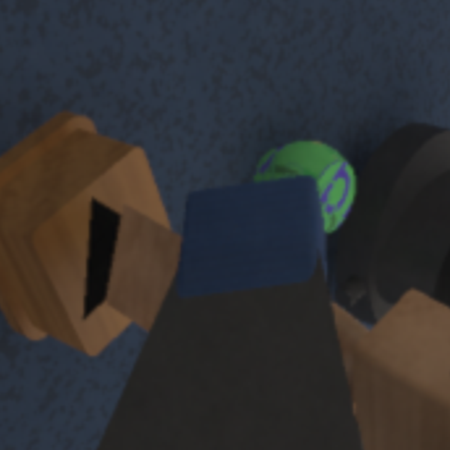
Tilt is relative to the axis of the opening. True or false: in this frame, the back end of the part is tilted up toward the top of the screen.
False
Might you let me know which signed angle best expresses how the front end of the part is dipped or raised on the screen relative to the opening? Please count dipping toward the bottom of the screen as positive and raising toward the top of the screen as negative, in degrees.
-7°
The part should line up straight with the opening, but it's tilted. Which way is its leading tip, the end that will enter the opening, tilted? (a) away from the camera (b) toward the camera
b
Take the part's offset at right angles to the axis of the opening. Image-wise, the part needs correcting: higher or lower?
Lower
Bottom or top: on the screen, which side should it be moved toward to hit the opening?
bottom
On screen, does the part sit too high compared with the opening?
Yes
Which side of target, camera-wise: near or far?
Near.
